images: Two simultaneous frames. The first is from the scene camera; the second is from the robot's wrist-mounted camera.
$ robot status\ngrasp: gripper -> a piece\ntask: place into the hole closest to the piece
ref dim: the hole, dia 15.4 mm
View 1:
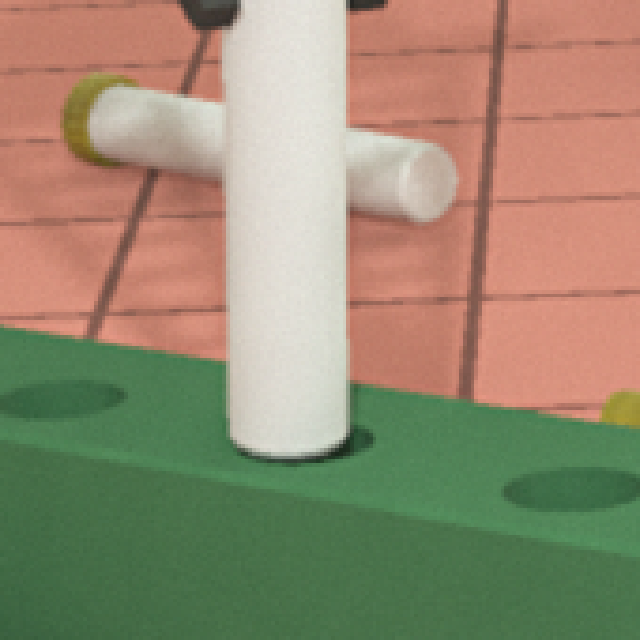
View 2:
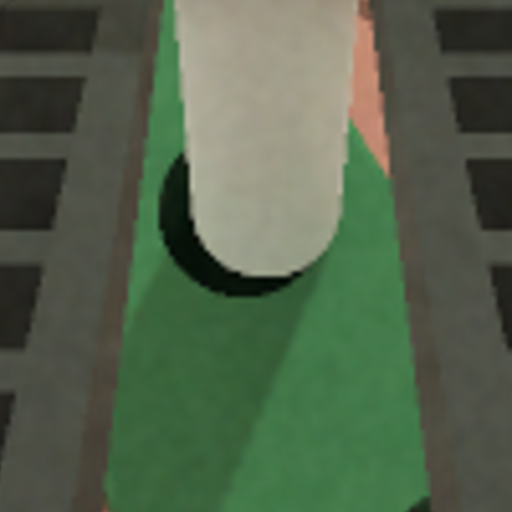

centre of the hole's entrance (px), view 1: [305, 442]
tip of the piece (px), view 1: [288, 438]
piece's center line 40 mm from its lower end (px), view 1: [284, 92]
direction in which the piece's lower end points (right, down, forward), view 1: [0.02, 0.92, 0.40]
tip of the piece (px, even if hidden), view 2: [266, 207]
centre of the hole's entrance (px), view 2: [244, 209]
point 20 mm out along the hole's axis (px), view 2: [245, 145]
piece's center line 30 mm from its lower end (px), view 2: [266, 67]
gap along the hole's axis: 0.8 mm
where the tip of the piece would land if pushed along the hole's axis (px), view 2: [266, 210]
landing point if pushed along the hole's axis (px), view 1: [288, 445]

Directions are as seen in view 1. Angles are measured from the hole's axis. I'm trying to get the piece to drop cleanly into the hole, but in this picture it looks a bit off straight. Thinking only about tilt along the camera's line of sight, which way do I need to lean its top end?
Away from the camera

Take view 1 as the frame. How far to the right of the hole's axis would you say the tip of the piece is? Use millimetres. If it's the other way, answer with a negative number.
-1.9

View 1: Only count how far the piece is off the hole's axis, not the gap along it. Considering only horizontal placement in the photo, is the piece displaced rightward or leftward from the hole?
It's displaced leftward.

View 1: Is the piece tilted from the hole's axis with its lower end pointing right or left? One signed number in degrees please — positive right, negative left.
-3

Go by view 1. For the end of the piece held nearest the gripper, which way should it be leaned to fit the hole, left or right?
left
